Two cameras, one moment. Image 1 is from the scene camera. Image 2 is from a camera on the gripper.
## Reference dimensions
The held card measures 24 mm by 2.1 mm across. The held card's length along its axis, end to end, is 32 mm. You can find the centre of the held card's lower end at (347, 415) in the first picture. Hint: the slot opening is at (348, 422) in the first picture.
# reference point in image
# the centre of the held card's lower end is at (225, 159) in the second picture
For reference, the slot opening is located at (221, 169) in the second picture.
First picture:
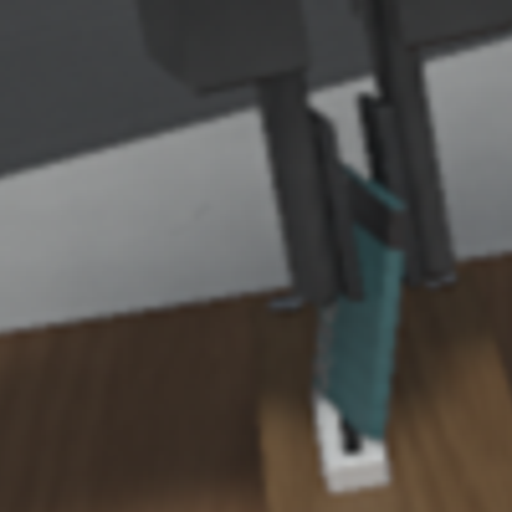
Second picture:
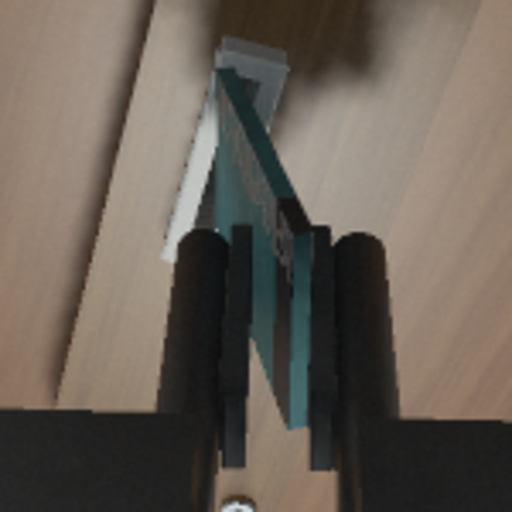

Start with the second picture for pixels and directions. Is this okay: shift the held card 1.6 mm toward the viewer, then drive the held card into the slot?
Not yet. That move goes the wrong way. Tilt the held card's back end 15° to the left, pivoting on its leading end. Turn it 15° clockwise, as seen from its back end. Move the held card 1.6 mm away from the viewer. Then guide it straight in.
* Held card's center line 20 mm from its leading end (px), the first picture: (361, 272)
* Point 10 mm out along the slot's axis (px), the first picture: (335, 353)
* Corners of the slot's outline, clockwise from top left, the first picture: (333, 393), (353, 390), (363, 453), (342, 456)
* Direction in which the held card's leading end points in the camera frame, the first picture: [-0.16, 0.95, 0.26]
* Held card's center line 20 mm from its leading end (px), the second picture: (268, 262)
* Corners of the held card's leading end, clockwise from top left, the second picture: (215, 67), (233, 65), (234, 243), (217, 246)
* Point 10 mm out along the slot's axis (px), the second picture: (217, 218)
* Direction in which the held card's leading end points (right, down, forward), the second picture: [-0.23, -0.53, 0.81]
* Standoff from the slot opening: 0.4 mm
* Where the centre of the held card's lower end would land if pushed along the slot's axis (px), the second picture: (225, 157)
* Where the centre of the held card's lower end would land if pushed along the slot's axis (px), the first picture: (347, 418)
